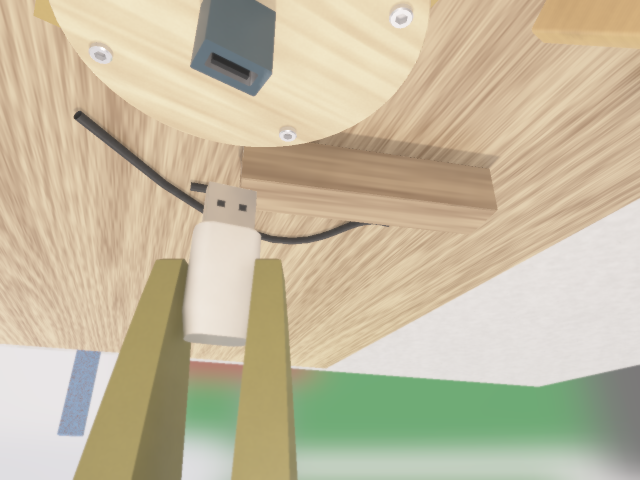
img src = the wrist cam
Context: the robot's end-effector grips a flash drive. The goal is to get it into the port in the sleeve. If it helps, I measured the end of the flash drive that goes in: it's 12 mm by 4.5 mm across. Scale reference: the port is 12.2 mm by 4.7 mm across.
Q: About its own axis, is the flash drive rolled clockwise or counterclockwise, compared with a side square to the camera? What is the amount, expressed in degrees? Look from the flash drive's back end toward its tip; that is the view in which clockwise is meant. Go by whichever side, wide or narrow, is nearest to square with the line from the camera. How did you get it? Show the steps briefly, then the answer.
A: Across its tip, its midline runs from (207, 185) to (255, 195)
Square to the camera, that would run from (207, 187) to (255, 193)
So it's rolled about 10° clockwise
Final answer: 10 degrees clockwise

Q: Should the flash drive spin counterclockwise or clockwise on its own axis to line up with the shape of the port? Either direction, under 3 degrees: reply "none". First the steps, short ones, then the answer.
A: Across its tip, its midline runs from (207, 185) to (255, 195)
Matched to the port, that would run from (209, 182) to (253, 197)
So it's rolled about 12° counterclockwise
Final answer: clockwise

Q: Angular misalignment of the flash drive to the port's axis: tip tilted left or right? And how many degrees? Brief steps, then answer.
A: Tip at (231, 190)
30 mm back along its center line: (220, 304)
If it were straight, that would be at (220, 304)
The difference has a component of 0.0 px right
At about 4.61 px/mm, that's 0.0 / 4.61 = 0.0 mm
Its back end leans asin(0.0 / 30) = 0° that way
Final answer: 0 degrees

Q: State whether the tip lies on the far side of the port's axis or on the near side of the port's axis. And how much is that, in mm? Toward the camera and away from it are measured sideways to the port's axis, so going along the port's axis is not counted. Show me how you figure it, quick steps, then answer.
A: Tip at (231, 190), port at (231, 69)
Gap along the axis ≈ 23.6 mm
Pushed straight in, it lands at (239, 117)
Its miss has a component of 45.4 px to the far side
Scale that way ≈ 2.77 px/mm
Offset = 45.4 / 2.77 = 16.4 mm
Final answer: 16.4 mm to the far side

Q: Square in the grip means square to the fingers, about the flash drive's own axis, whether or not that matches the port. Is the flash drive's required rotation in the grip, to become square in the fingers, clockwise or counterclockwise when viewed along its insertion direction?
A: Counterclockwise

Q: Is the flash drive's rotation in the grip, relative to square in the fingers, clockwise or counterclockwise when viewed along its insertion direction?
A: Clockwise

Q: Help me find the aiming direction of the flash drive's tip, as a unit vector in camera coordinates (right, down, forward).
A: [0.00, -0.89, 0.45]

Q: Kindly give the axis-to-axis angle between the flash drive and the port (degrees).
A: 0
